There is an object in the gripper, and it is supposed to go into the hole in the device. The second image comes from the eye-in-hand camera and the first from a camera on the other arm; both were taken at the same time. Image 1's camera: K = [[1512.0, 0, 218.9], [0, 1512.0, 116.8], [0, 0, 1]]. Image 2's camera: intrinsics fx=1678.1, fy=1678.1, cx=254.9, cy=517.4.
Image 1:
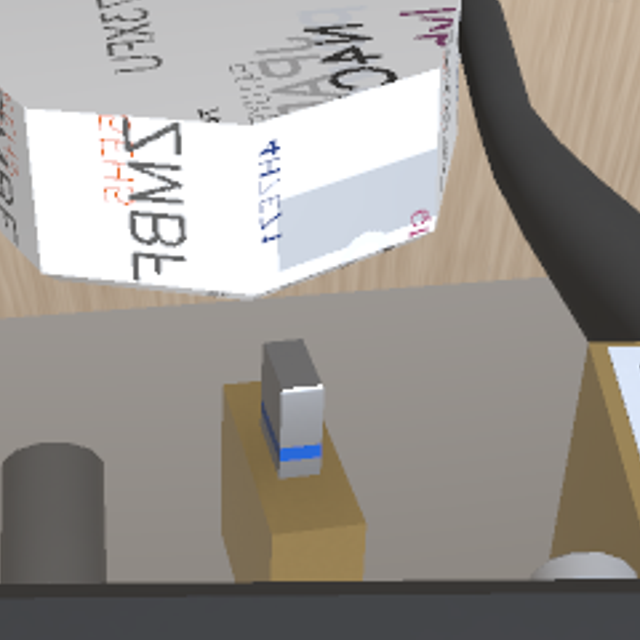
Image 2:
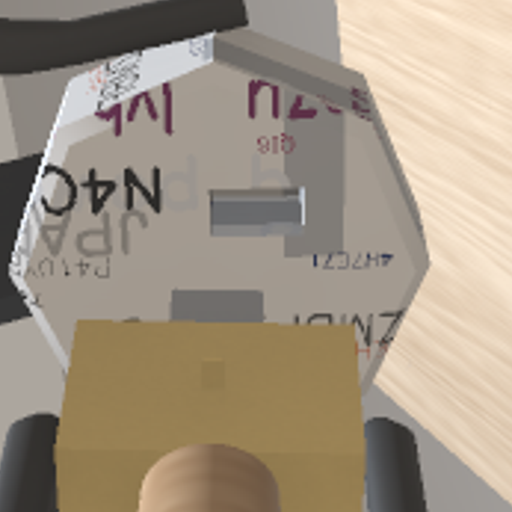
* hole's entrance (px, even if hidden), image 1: [281, 148]
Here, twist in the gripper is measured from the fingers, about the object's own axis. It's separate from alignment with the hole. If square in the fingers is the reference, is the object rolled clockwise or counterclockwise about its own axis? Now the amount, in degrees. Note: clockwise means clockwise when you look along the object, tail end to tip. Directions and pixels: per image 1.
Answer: 0.0°
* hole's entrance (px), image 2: [256, 212]
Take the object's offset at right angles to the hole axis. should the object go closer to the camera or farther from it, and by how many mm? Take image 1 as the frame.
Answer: farther from the camera, 4 mm
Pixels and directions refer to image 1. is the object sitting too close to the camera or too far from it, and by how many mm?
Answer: too close to the camera, 4 mm
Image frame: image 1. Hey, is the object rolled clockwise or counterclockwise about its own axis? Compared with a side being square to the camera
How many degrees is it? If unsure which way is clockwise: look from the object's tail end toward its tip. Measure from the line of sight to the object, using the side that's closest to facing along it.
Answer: clockwise, 14.5°
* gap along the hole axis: 22 mm
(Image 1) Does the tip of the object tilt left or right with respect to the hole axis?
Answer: right
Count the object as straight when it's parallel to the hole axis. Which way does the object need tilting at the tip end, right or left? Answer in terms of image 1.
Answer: Left
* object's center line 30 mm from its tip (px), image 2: [210, 498]
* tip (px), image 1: [292, 363]
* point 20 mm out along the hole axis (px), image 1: [285, 328]
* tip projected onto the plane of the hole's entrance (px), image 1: [289, 166]
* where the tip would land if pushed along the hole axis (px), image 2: [220, 213]
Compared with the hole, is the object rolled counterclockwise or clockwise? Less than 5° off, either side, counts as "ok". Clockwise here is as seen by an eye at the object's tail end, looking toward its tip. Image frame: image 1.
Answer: ok
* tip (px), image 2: [217, 308]
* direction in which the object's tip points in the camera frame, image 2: [0.00, -0.60, 0.80]
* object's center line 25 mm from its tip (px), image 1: [285, 564]
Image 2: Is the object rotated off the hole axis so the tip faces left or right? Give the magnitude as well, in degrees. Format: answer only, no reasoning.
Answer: right, 0.4°
